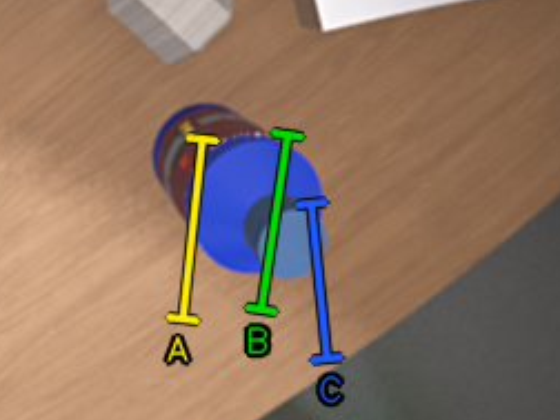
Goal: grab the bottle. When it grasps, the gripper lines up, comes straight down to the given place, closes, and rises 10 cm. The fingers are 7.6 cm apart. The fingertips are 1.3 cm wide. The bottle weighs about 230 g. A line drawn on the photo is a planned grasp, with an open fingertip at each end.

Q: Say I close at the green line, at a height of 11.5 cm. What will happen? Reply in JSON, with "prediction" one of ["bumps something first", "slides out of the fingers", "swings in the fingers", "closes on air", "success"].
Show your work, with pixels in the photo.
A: Open fingertips: (261, 309) and (287, 134)
Way in: clear.
The fingers overlap it by 2.3 cm from their tips.
Width at the pads: 2.8 cm
Once gripped, the pads press on it about 20° from head-on.
Weight: about 230 g
Center of mass: (233, 183), 0.1 cm horizontally from the middle of where it's gripped
The pads can hold that.
Answer: {"prediction": "success"}
